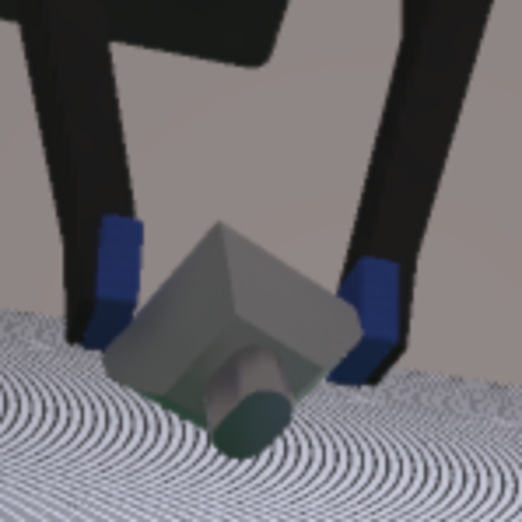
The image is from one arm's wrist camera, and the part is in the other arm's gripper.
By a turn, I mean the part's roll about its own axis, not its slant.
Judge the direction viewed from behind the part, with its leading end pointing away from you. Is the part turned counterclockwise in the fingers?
yes
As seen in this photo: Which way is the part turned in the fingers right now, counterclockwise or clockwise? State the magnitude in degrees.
clockwise, 26 degrees
